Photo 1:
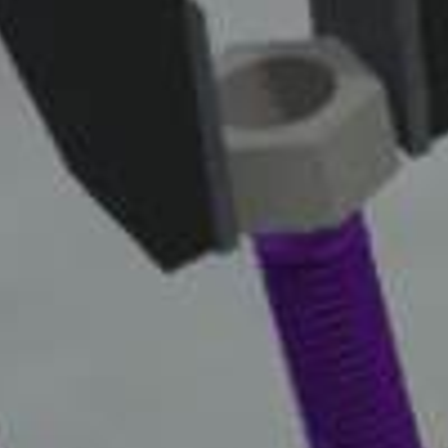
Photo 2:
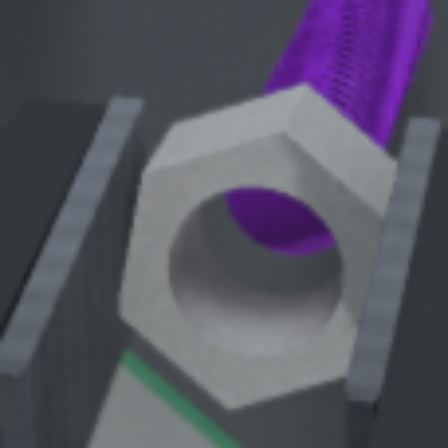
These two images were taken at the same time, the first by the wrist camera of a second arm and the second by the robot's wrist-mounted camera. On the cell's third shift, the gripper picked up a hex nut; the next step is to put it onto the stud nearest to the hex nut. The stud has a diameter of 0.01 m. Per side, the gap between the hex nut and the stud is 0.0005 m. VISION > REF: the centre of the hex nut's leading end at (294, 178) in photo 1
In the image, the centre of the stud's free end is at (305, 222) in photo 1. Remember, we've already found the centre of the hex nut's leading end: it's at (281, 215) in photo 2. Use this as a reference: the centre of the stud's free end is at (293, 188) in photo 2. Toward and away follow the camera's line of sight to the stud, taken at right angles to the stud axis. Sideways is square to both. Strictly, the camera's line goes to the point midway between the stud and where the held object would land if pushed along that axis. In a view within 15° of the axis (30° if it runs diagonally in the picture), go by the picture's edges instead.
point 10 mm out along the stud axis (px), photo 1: (279, 122)
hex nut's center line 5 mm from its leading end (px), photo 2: (266, 247)
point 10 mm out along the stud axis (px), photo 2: (264, 251)
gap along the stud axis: 4 mm
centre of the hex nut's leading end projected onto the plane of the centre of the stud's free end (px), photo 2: (293, 188)
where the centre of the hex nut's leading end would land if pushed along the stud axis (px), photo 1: (305, 222)

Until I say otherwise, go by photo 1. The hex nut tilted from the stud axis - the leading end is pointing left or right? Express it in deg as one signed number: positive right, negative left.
0
